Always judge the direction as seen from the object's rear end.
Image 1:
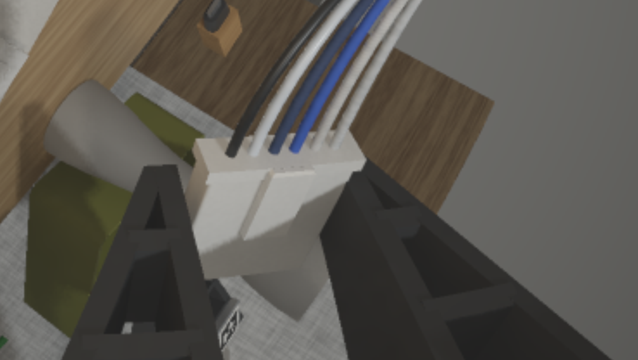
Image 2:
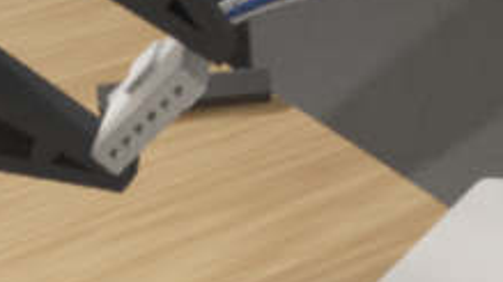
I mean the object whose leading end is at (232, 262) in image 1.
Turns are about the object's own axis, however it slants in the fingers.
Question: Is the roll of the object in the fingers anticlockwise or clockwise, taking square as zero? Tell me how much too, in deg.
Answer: 7° anticlockwise
